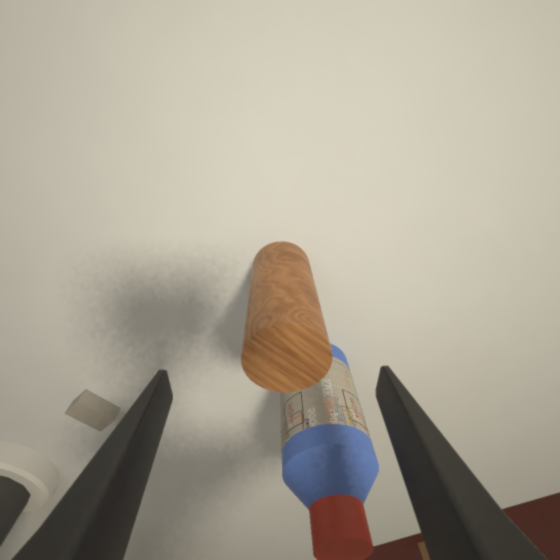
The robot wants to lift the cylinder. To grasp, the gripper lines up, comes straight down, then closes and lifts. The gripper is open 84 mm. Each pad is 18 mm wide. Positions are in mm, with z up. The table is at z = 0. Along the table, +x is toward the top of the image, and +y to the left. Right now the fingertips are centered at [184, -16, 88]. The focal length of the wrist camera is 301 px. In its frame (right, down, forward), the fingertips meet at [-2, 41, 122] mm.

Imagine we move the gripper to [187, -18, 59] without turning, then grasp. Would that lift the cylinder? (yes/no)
yes

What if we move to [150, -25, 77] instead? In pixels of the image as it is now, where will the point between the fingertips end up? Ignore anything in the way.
[293, 412]

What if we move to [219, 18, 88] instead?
[176, 311]
